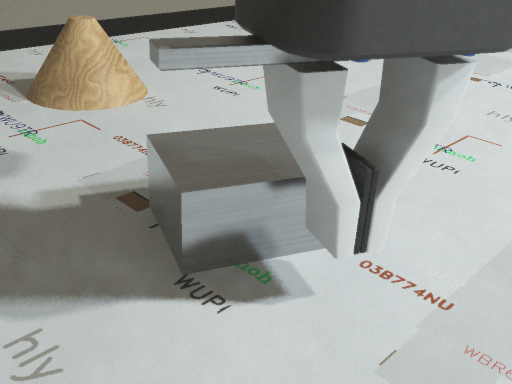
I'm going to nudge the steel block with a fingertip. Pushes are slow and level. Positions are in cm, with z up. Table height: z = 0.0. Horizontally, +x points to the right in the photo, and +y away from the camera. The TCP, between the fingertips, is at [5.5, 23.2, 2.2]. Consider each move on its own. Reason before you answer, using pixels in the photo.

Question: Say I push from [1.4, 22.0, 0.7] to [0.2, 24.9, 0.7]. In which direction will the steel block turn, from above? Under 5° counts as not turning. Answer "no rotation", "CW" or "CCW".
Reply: Center of mass: [250, 188]
Path: [222, 288] to [195, 241]
Looking along the push, its line passes 3.0 cm left of the center of mass.
Pushing on the left turns it clockwise.
Answer: CW

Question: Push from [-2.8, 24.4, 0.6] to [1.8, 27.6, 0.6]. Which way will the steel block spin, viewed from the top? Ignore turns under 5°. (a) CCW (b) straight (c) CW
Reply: Center of mass: [250, 188]
Path: [115, 249] to [240, 213]
Looking along the push, its line passes 0.1 cm left of the center of mass.
That leaves almost no lever to turn it.
Answer: b

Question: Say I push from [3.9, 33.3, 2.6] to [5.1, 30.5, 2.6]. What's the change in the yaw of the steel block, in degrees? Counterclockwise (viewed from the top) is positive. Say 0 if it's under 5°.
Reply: Center of mass: [250, 188]
Path: [285, 123] to [313, 146]
Looking along the push, its line passes 3.7 cm left of the center of mass.
Pushing on the left turns it clockwise.
Answer: -23

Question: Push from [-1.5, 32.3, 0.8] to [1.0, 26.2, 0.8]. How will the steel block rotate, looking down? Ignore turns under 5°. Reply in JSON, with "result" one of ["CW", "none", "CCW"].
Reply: Center of mass: [250, 188]
Path: [176, 161] to [217, 224]
Looking along the push, its line passes 1.8 cm right of the center of mass.
Pushing on the right turns it counterclockwise.
Answer: {"result": "CCW"}

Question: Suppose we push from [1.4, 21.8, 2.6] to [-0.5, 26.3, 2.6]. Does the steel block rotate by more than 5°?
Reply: Center of mass: [250, 188]
Path: [223, 245] to [183, 181]
Looking along the push, its line passes 3.0 cm left of the center of mass.
Pushing on the left turns it clockwise.
Answer: Yes.
